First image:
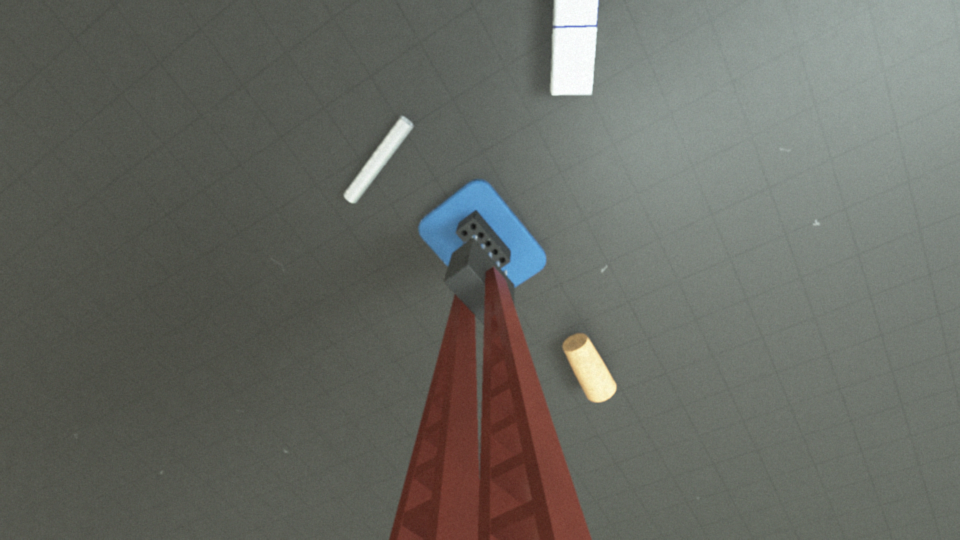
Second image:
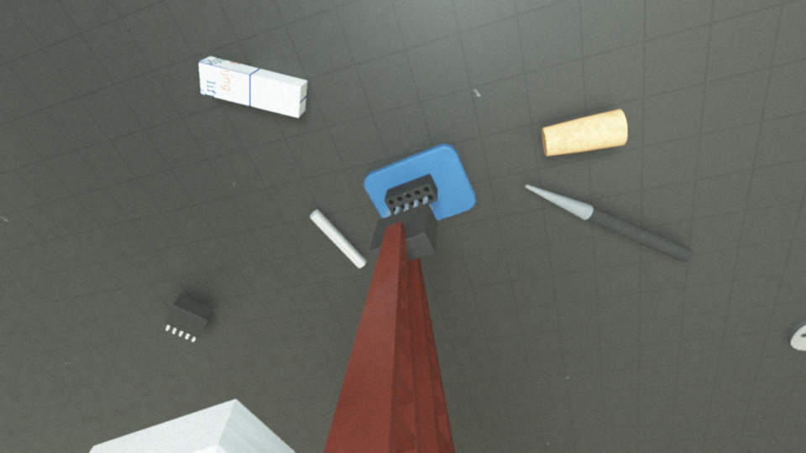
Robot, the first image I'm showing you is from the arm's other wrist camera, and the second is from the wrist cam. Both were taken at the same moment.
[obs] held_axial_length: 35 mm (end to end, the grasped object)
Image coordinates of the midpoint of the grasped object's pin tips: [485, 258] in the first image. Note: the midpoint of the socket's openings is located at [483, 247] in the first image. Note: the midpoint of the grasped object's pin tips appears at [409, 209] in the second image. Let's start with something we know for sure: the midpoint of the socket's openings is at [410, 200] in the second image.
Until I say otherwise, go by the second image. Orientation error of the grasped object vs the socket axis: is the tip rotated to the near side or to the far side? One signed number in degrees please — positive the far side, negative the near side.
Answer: 0.0
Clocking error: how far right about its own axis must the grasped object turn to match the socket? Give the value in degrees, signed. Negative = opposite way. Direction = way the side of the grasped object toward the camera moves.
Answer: 0.0
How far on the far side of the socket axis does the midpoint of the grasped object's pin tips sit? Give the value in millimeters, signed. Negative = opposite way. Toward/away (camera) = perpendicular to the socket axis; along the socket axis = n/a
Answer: -1.5
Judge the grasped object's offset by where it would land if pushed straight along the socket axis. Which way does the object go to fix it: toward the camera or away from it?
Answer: Away from the camera, 1.5 mm.
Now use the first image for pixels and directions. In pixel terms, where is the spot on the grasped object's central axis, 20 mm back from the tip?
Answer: [481, 280]
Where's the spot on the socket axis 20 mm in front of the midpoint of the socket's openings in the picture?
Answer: [480, 267]
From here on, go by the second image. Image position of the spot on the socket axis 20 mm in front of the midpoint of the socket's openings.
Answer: [406, 221]
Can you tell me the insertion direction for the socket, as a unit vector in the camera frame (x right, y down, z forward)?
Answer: [0.10, -0.57, 0.82]
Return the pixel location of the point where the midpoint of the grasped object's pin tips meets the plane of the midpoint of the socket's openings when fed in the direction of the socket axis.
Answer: [411, 197]
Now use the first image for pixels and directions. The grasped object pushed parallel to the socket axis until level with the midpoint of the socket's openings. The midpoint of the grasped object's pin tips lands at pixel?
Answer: [486, 247]
